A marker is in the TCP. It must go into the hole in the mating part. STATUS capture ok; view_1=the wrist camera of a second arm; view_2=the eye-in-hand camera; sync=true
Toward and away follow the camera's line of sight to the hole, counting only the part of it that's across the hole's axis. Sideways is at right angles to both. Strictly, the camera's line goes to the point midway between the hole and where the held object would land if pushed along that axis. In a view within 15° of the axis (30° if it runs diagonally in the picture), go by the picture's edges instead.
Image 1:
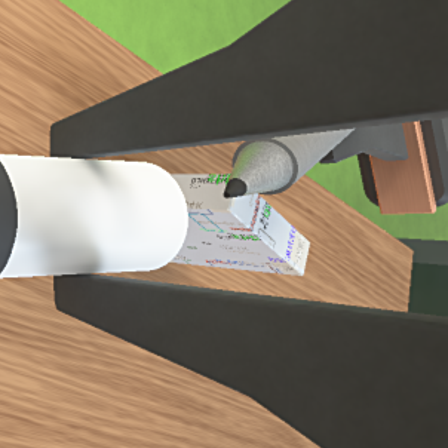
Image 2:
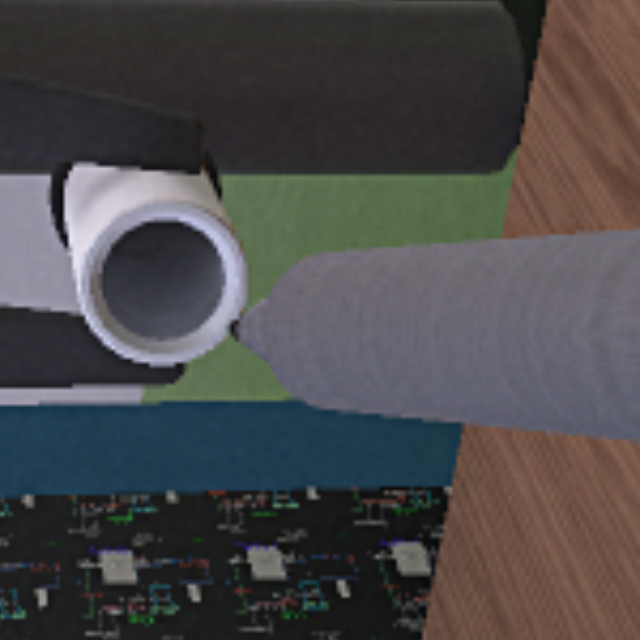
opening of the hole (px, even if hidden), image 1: (141, 215)
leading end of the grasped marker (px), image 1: (226, 195)
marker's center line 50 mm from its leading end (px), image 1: (297, 140)
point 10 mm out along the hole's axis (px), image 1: (178, 216)
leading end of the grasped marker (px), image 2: (234, 329)
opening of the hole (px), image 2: (164, 283)
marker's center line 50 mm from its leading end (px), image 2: (481, 332)
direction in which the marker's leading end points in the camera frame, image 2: [-0.31, 0.08, 0.95]
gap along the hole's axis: 30.1 mm
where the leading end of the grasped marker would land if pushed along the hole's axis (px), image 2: (200, 247)
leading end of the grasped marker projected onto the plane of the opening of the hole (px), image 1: (123, 192)
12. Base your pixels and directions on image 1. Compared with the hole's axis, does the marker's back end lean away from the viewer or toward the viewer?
away
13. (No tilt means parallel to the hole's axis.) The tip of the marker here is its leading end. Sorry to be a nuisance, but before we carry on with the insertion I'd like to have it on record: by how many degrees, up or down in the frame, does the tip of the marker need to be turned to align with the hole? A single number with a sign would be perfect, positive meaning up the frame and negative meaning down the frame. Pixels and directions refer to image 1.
+17°
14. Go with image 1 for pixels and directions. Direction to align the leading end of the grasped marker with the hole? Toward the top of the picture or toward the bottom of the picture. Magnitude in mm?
down, 4.1 mm
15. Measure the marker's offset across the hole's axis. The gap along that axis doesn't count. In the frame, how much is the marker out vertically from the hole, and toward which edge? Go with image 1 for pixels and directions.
4.1 mm, toward the top edge
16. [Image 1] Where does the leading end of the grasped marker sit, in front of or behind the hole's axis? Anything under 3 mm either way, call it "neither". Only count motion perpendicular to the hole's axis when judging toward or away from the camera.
behind
